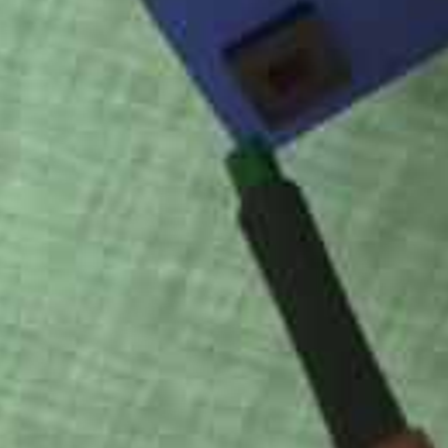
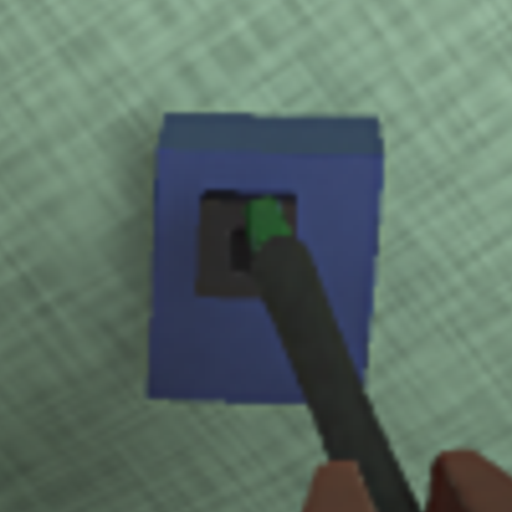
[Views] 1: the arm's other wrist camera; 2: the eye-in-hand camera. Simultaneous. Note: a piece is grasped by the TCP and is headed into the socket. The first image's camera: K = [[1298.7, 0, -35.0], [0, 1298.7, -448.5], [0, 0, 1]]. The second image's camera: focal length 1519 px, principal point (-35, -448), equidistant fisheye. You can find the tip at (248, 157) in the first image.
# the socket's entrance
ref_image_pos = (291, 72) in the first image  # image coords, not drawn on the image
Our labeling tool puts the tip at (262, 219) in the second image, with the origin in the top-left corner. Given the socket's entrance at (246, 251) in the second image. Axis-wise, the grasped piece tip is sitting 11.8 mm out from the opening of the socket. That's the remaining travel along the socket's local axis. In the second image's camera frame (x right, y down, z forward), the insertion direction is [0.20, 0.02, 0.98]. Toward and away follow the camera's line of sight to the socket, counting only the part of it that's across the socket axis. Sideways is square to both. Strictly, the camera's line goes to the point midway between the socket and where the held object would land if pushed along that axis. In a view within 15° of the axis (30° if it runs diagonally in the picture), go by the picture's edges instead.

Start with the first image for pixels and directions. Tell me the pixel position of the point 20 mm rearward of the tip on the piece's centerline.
(287, 245)
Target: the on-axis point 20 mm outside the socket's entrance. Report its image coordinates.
(346, 171)
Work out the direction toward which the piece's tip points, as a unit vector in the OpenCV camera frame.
[0.01, 0.00, 1.00]
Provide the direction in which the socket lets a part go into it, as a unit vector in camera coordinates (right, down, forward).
[-0.07, -0.18, 0.98]
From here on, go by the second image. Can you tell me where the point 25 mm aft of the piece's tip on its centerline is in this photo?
(305, 323)
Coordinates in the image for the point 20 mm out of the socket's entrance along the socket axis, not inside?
(240, 324)
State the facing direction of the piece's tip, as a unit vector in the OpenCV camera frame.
[0.01, 0.00, 1.00]
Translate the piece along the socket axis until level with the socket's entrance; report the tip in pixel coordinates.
(264, 181)
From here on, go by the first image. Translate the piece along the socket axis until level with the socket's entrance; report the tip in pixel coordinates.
(222, 100)
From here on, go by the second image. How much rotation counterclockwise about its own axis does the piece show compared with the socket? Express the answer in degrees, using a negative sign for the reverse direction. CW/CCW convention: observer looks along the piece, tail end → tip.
11
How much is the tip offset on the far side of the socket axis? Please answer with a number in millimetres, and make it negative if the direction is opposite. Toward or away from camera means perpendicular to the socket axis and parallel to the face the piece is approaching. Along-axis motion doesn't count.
-10
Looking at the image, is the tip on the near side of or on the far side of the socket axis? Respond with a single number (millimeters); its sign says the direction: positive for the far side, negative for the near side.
-10
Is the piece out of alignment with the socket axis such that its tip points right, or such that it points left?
left
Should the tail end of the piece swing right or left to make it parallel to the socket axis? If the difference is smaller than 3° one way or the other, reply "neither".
left
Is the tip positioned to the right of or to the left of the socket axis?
right
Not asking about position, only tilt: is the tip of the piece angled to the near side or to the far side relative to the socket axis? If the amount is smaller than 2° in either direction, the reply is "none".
none
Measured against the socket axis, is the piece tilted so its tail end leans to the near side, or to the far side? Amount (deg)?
1° to the far side
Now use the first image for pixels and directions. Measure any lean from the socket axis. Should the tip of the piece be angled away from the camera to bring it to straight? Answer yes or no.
no
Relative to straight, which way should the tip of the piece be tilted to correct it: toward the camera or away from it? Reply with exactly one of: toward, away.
toward
